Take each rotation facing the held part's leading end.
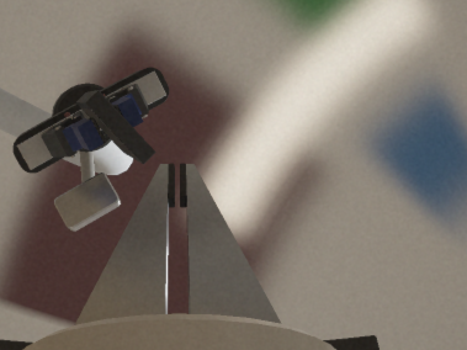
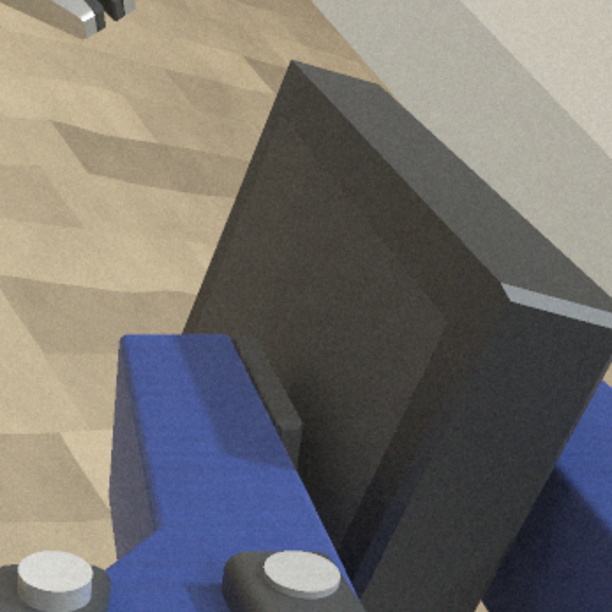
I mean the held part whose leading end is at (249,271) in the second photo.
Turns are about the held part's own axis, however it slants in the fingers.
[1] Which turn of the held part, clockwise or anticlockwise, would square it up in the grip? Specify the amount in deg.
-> clockwise, 15 deg
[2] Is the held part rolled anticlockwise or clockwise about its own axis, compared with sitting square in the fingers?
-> anticlockwise
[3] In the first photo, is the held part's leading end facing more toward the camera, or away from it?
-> toward
